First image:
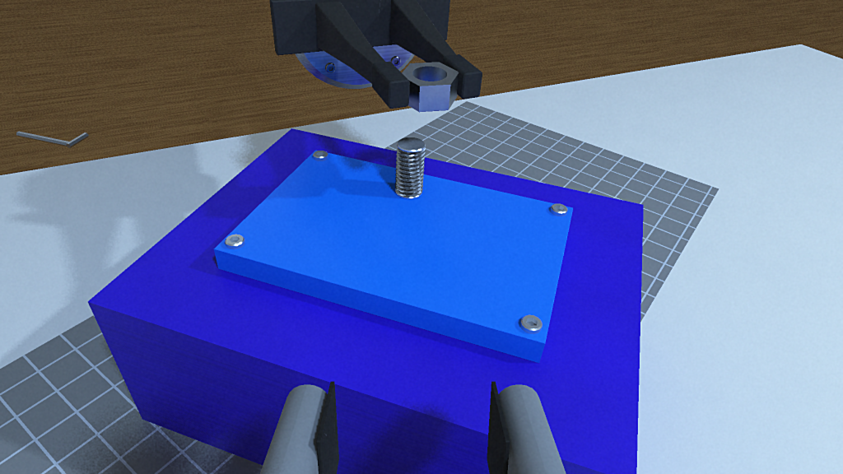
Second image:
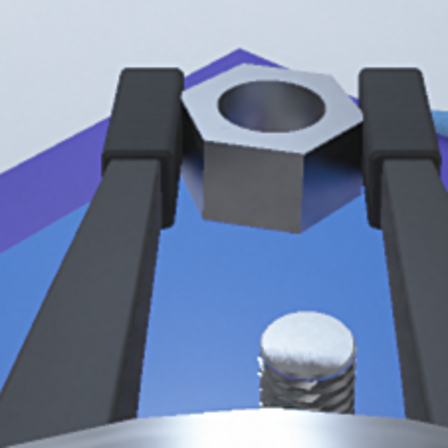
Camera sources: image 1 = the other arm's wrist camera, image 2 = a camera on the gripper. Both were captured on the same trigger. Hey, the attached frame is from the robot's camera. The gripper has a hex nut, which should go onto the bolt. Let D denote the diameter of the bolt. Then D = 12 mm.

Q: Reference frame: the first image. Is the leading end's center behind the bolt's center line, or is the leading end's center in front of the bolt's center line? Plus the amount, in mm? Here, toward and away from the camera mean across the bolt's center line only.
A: 1.1 mm in front
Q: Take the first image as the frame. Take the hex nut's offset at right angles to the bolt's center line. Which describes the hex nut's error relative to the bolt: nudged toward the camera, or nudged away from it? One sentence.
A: It's nudged toward the camera.
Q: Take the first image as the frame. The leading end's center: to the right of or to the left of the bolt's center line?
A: right
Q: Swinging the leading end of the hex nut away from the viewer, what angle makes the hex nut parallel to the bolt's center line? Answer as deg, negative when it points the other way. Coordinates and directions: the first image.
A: -3
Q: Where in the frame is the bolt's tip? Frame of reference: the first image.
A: (411, 143)
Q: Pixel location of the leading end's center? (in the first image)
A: (428, 99)
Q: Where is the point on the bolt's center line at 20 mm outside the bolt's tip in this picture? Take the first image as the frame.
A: (413, 96)
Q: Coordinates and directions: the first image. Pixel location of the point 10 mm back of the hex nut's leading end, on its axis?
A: (429, 74)
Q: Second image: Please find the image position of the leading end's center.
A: (268, 183)
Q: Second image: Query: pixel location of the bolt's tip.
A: (307, 342)
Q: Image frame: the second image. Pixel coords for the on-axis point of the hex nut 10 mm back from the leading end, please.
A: (271, 107)
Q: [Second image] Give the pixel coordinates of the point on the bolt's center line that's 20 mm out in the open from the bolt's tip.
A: (309, 198)
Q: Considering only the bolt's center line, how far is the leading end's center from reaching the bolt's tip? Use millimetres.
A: 19.8 mm
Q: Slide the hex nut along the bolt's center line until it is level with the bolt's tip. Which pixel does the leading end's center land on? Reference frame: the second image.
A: (268, 323)
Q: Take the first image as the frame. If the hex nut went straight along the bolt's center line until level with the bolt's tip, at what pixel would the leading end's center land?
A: (425, 145)
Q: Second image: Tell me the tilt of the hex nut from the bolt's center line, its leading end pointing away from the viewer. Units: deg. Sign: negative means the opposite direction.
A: -2
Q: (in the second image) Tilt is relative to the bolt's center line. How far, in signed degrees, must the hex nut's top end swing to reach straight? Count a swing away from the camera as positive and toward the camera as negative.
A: -2°
